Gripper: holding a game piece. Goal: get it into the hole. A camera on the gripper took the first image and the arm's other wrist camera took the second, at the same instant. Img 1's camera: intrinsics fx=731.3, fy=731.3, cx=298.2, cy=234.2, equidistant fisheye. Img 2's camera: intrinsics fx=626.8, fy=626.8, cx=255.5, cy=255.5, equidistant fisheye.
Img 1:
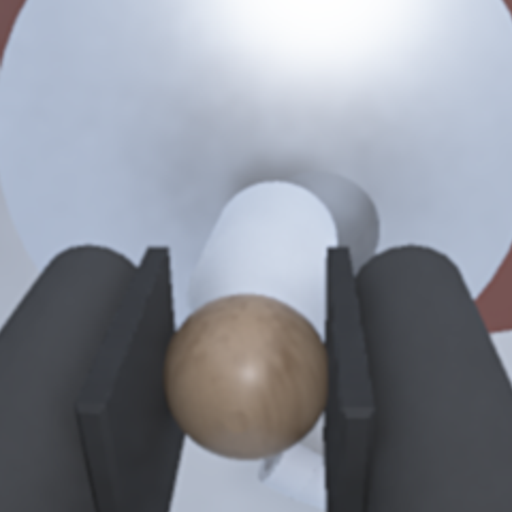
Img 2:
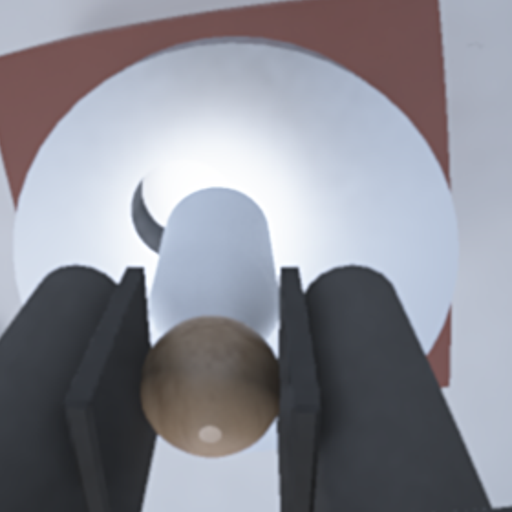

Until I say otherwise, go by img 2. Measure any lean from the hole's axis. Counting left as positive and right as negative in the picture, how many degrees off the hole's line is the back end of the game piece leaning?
-2°
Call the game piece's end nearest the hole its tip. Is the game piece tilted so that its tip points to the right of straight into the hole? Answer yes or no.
no
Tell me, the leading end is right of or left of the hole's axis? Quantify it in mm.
Right, 6.6 mm
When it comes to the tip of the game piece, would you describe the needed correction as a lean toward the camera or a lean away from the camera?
Away
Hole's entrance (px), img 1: (318, 231)
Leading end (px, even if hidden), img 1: (276, 239)
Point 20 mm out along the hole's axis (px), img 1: (319, 282)
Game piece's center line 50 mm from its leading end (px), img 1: (238, 416)
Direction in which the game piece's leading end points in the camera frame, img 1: [0.04, -0.31, 0.95]
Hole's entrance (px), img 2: (184, 212)
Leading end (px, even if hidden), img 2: (217, 234)
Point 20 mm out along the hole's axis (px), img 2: (172, 256)
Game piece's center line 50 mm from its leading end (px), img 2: (210, 428)
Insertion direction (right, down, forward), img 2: [-0.01, -0.40, 0.92]
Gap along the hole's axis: 7.5 mm
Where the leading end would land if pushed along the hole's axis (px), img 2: (219, 219)
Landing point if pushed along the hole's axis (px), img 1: (278, 223)
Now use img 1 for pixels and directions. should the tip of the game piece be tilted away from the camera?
no
